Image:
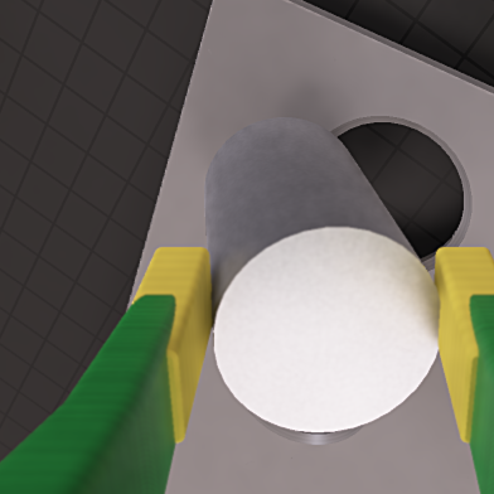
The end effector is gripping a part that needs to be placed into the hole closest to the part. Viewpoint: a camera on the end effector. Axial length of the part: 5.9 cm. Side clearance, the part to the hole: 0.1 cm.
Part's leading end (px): (282, 194)
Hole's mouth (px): (384, 201)
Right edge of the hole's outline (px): (462, 209)
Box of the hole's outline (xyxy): [309, 124, 462, 270]
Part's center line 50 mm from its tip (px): (320, 306)
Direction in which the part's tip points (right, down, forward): [-0.15, -0.40, 0.90]
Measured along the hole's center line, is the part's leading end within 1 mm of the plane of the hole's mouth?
No
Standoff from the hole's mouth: 1.4 cm
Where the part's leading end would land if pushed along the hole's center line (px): (304, 170)
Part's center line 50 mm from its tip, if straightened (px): (172, 317)
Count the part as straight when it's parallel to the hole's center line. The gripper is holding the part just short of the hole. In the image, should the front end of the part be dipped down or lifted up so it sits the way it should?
up
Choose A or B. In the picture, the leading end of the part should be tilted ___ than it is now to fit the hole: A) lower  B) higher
B
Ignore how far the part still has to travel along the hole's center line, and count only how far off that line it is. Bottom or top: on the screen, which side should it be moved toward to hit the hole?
bottom
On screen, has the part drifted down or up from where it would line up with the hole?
Up
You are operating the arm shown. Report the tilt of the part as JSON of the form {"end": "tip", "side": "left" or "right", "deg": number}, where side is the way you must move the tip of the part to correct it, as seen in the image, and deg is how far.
{"end": "tip", "side": "right", "deg": 25}
